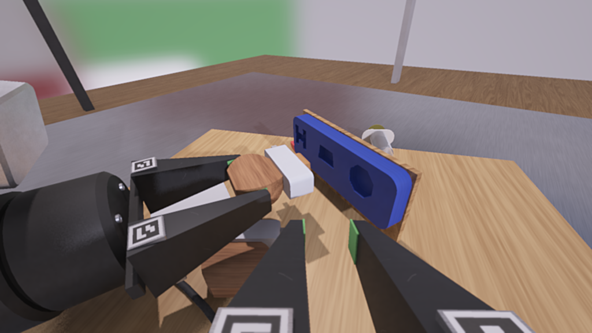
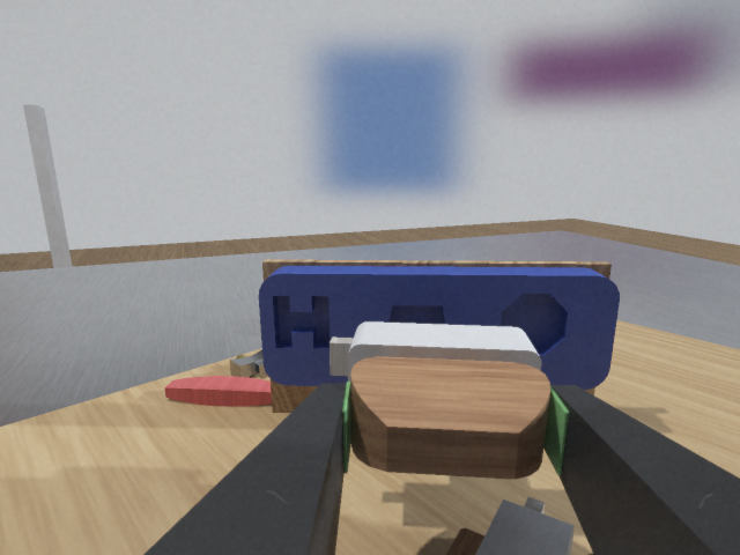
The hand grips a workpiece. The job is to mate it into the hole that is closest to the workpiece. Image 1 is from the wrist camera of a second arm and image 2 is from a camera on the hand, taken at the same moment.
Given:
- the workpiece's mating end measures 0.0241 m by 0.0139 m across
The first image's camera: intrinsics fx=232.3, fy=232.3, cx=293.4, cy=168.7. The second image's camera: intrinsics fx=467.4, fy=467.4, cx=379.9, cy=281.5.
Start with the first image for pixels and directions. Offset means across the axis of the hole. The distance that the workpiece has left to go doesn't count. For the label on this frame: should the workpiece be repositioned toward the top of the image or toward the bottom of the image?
Top
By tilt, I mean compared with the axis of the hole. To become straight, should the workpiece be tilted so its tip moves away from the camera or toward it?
It should be tilted so its tip moves away from the camera.
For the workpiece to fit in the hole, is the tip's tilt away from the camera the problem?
No
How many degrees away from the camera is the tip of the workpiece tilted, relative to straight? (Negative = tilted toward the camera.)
-2°
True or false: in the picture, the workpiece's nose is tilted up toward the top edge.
False
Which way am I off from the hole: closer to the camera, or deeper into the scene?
Closer to the camera.
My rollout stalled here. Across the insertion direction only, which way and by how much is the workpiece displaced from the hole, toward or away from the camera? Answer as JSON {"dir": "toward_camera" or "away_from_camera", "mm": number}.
{"dir": "toward_camera", "mm": 6.6}
